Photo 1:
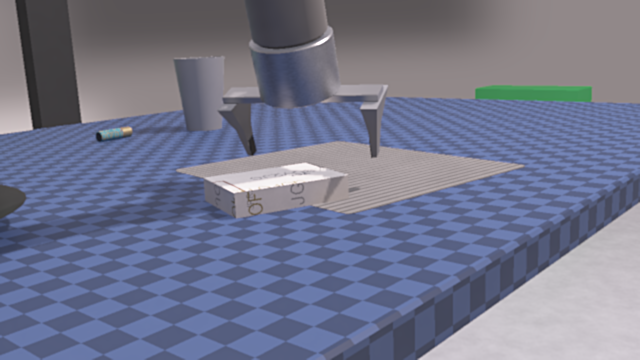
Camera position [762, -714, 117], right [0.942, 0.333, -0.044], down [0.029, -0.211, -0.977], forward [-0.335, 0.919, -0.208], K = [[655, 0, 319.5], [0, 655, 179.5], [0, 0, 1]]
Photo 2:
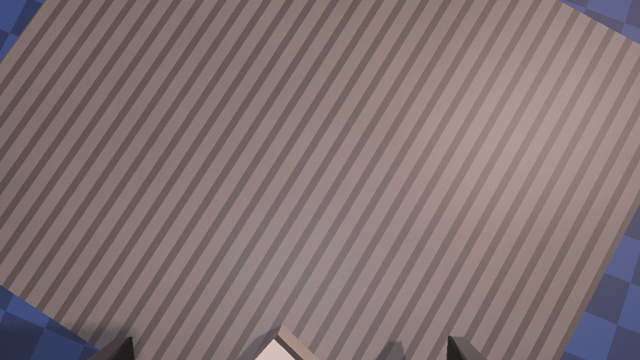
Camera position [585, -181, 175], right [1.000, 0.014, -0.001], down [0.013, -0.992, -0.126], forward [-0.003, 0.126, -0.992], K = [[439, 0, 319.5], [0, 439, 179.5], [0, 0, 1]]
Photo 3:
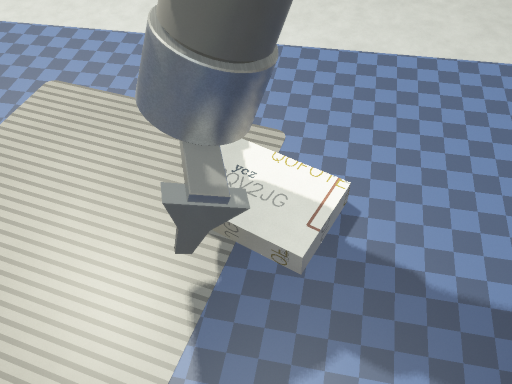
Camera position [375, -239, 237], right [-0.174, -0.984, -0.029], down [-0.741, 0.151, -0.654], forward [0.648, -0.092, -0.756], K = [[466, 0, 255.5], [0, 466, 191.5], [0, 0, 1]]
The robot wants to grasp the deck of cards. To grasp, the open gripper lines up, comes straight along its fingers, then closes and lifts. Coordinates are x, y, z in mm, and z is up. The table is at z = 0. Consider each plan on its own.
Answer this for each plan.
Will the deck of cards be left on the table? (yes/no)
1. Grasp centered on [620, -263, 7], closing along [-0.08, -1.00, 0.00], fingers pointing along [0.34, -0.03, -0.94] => yes
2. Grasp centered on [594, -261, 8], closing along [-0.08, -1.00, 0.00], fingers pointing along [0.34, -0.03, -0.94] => yes
